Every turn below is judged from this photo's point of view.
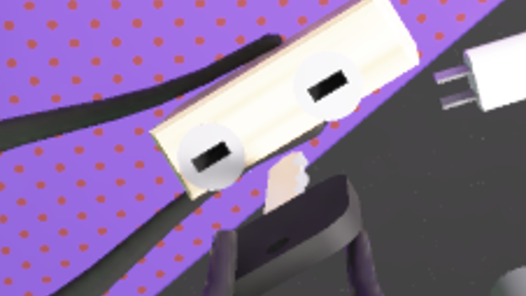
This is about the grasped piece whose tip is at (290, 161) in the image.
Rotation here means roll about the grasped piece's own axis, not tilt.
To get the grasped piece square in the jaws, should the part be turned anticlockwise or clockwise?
Clockwise
